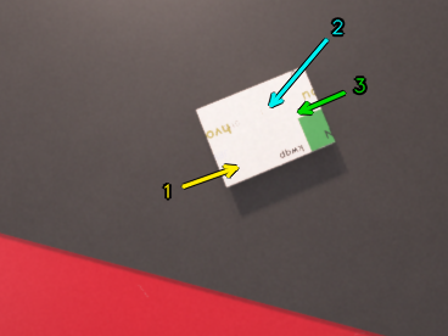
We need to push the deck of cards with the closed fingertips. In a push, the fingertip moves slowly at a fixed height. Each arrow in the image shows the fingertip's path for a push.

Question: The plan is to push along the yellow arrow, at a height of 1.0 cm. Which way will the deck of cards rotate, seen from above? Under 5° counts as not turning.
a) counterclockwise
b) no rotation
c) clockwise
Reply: a
